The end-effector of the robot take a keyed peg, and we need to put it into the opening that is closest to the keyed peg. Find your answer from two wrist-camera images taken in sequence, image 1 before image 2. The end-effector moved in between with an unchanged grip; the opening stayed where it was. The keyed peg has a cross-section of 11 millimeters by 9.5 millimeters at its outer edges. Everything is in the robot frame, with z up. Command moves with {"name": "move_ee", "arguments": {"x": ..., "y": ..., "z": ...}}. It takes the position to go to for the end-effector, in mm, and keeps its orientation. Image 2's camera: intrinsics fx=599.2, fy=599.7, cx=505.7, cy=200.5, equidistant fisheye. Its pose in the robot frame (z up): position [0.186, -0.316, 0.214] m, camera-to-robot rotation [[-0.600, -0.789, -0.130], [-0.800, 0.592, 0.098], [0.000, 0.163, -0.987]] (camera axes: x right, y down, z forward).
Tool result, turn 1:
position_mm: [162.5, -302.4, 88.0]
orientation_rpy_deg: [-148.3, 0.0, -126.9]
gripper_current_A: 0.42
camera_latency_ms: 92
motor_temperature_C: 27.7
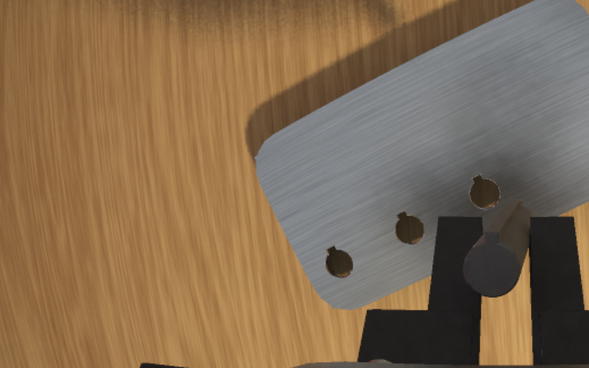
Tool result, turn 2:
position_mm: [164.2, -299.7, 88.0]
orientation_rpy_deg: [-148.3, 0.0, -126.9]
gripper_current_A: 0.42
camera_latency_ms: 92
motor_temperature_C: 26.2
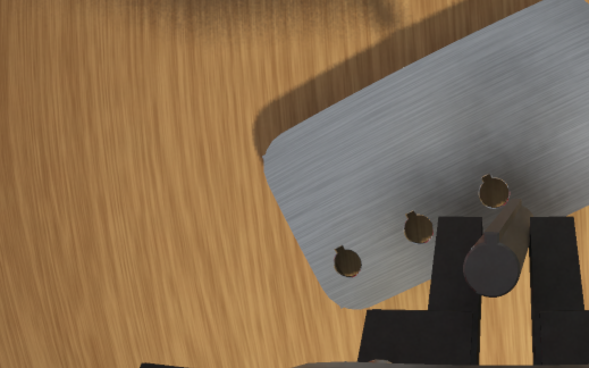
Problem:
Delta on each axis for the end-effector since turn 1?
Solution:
[1.7, 2.7, 0.0]
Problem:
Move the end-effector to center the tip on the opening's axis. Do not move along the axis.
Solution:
{"name": "move_ee", "arguments": {"x": 168.2, "y": -294.3, "z": 88.0}}
